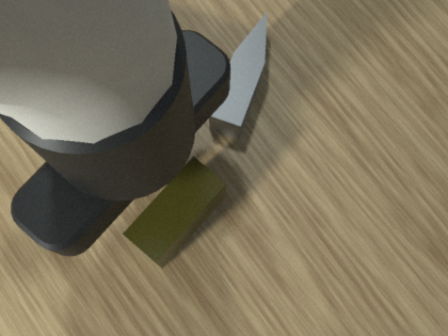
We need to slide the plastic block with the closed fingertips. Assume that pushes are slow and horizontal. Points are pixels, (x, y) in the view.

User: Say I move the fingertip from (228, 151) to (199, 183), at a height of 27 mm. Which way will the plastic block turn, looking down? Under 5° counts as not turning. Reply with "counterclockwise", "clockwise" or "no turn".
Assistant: no turn
